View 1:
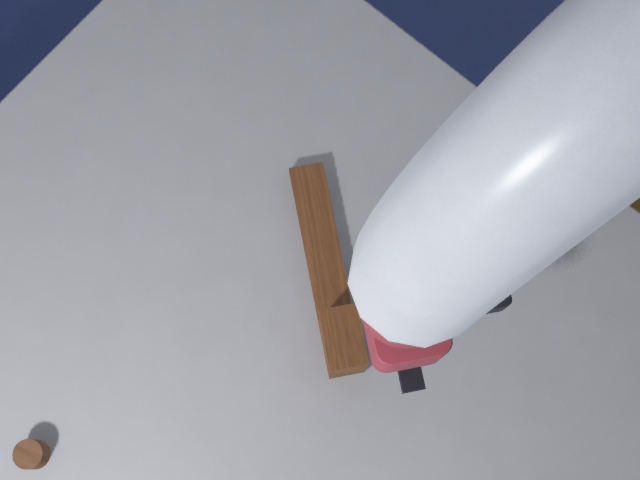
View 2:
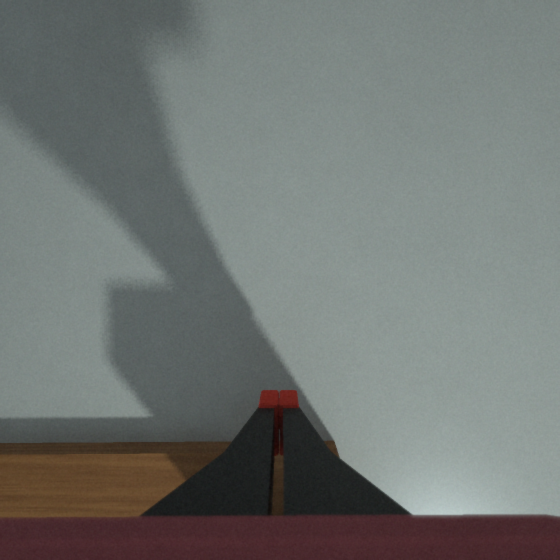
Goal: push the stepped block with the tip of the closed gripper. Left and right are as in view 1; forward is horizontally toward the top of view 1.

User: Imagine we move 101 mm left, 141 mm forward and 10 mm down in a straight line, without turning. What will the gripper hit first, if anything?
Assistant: The stepped block
